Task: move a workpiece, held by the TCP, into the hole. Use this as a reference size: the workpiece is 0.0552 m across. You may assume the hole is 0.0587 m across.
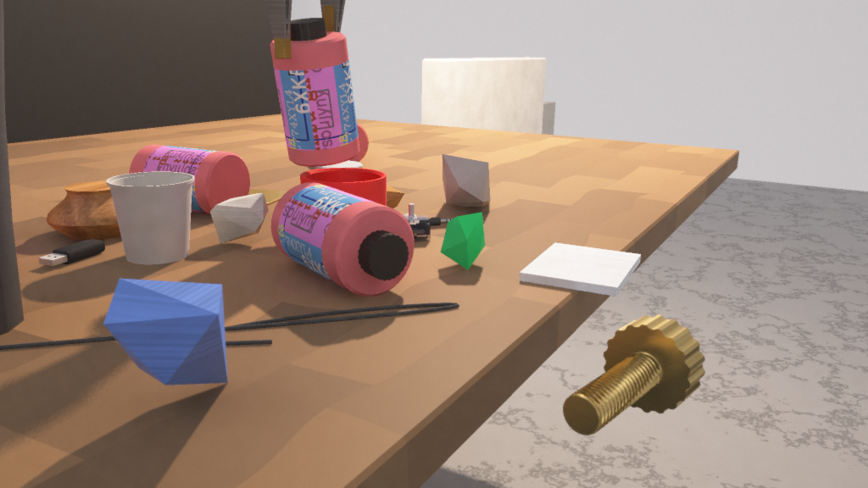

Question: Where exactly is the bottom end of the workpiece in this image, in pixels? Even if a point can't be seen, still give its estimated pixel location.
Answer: [324, 155]
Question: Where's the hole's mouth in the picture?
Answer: [343, 174]
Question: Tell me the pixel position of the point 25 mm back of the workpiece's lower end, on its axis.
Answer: [320, 124]
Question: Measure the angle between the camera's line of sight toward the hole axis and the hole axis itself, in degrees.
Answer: 80
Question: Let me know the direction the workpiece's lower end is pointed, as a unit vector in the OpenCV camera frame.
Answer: [0.08, 0.90, 0.42]
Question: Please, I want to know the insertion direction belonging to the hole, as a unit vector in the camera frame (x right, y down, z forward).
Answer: [-0.02, 0.96, 0.27]
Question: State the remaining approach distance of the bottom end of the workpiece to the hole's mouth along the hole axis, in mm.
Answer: 13.5 mm
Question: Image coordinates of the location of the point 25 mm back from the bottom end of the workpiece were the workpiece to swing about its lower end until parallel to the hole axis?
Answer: [324, 123]
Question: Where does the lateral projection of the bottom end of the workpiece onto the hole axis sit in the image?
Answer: [343, 157]
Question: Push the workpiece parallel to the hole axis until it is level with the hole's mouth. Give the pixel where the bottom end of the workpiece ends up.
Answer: [325, 173]
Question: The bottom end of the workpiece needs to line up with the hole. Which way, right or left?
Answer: Right
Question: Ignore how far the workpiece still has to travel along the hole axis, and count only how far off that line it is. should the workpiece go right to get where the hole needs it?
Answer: yes
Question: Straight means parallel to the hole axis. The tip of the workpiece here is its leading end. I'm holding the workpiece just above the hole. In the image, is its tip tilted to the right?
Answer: Yes
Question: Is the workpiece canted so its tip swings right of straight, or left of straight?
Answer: Right
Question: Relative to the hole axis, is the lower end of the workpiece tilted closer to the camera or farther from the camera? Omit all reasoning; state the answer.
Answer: Farther
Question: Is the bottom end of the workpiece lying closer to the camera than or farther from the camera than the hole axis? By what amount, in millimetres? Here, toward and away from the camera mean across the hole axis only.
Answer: Unclear from this view: probably between 5.0 mm farther and 23.0 mm farther. A closer look or another angle would help.
